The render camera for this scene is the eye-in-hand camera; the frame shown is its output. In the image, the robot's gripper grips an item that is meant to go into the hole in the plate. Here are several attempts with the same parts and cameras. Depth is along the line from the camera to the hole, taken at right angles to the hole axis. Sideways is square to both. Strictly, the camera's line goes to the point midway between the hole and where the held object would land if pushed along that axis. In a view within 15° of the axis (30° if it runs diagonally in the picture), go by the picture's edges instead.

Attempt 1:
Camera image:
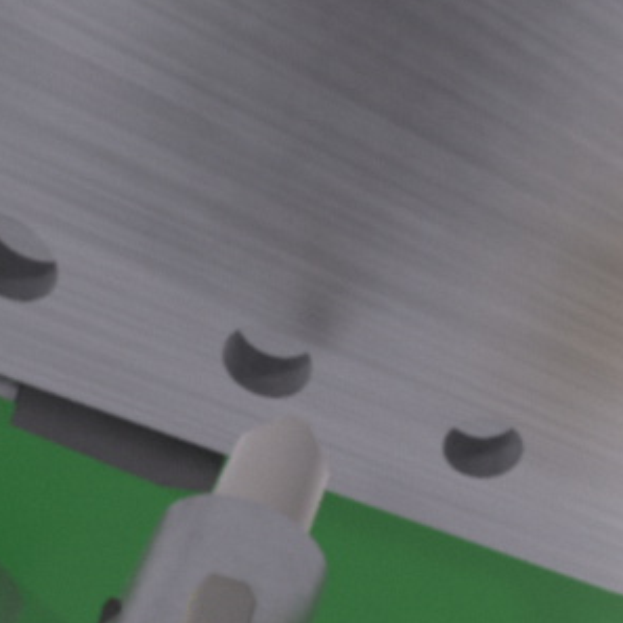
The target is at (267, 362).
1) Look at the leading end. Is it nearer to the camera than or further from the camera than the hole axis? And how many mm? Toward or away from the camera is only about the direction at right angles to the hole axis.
0 mm
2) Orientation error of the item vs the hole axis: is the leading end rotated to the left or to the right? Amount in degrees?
right, 7.0°
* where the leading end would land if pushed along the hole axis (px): (307, 377)

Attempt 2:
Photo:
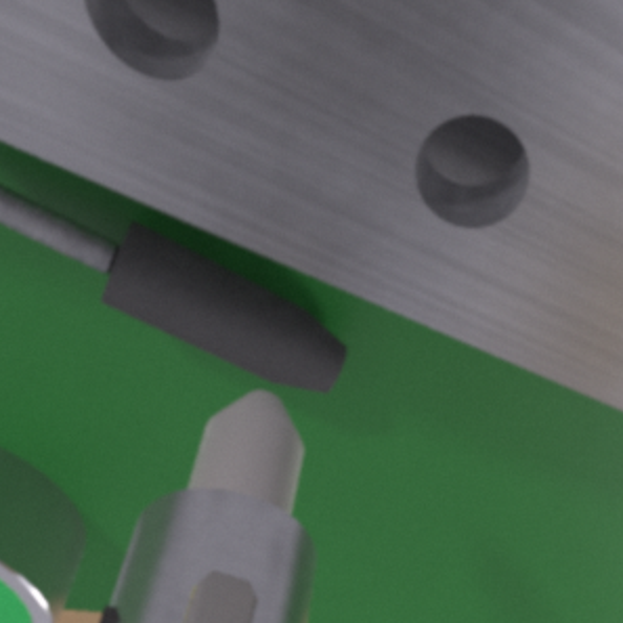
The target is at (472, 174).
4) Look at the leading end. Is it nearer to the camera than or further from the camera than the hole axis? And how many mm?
further, 27 mm
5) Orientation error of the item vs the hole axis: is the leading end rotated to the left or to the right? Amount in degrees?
right, 0.6°
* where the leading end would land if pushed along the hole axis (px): (269, 380)

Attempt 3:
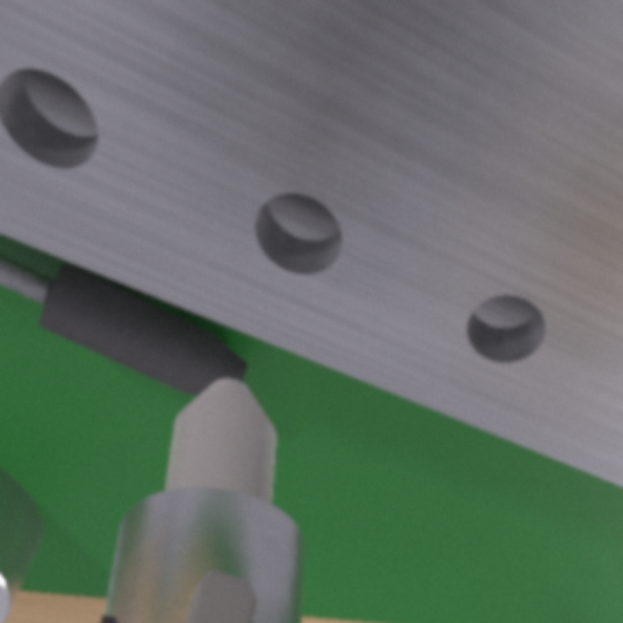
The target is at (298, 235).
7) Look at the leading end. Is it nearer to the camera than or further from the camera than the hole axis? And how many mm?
further, 6 mm
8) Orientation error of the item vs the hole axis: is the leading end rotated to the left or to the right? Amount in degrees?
left, 7.1°
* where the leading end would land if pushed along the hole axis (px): (266, 271)

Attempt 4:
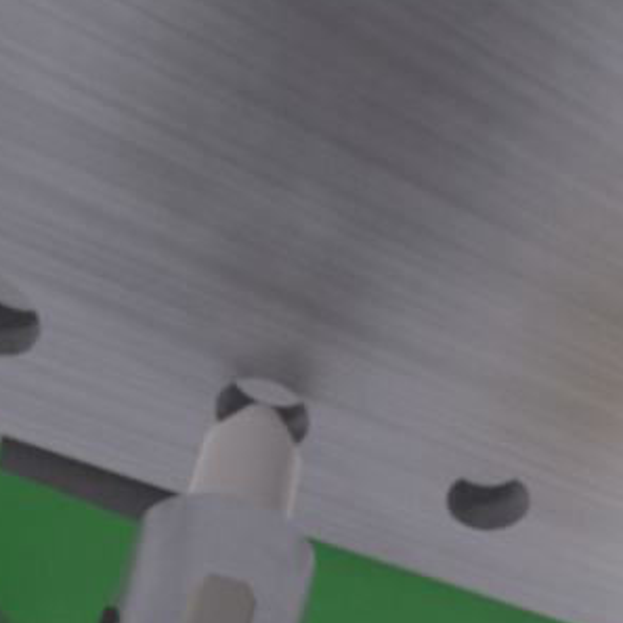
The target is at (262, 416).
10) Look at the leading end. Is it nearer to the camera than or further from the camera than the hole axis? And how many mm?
0 mm
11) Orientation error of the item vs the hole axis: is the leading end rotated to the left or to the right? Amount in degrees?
0.0°
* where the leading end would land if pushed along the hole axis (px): (262, 416)

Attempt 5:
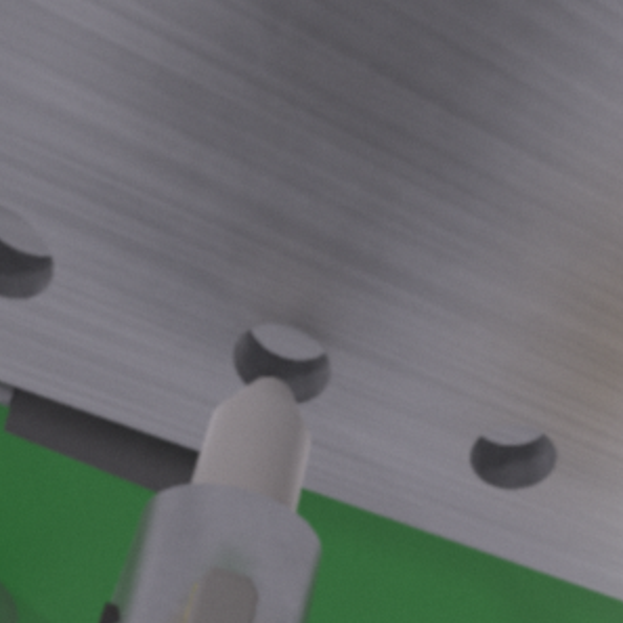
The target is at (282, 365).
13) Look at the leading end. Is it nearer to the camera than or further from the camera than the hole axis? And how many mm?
further, 2 mm
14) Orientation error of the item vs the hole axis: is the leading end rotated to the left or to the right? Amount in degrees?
right, 0.5°
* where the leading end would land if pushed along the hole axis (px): (275, 378)

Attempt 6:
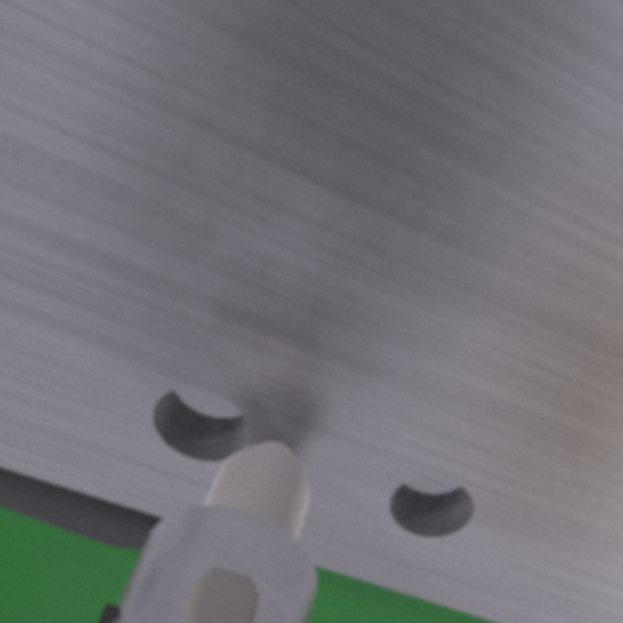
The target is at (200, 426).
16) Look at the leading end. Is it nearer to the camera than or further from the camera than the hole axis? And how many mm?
further, 1 mm
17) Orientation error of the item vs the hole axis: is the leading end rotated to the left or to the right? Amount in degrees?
right, 5.0°
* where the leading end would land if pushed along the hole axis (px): (276, 454)

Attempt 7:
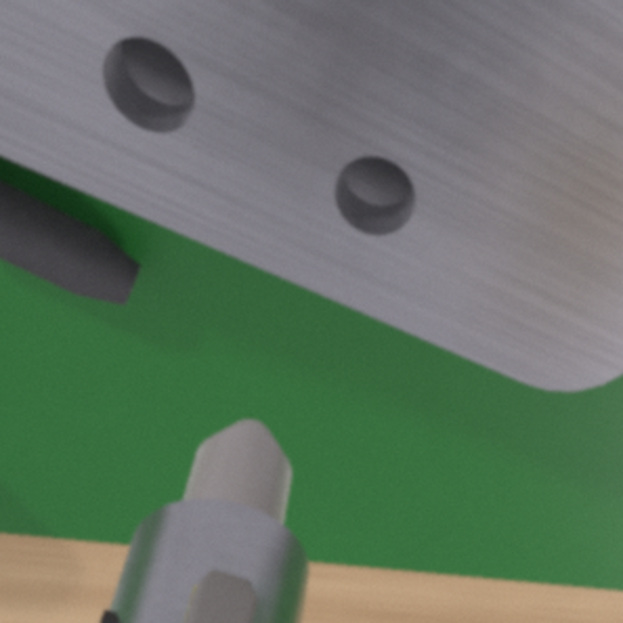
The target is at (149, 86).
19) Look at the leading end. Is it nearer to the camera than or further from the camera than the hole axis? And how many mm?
further, 12 mm
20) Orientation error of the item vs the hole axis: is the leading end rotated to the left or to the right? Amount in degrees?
left, 0.3°
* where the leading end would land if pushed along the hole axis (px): (293, 271)

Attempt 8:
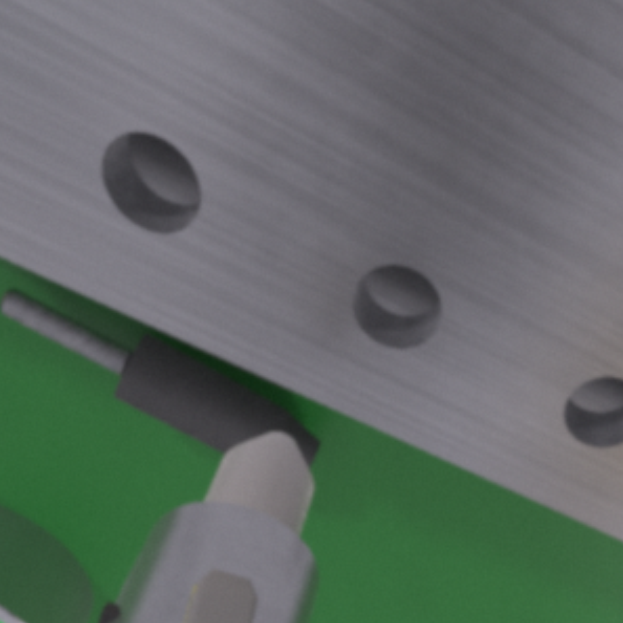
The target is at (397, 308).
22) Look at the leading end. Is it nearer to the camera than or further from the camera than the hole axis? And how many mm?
further, 14 mm
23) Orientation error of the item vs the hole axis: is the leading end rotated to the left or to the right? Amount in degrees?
0.0°
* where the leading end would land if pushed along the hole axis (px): (301, 387)
